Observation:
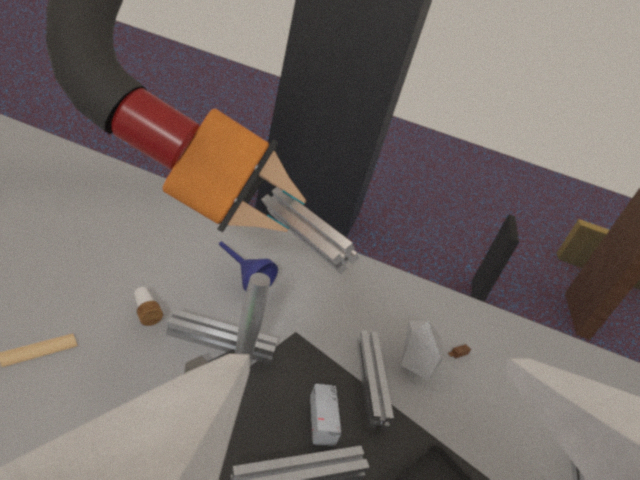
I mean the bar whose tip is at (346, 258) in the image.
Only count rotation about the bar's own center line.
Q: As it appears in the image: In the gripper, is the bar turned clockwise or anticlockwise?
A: Clockwise
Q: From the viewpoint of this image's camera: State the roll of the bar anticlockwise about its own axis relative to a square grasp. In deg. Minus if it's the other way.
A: -18
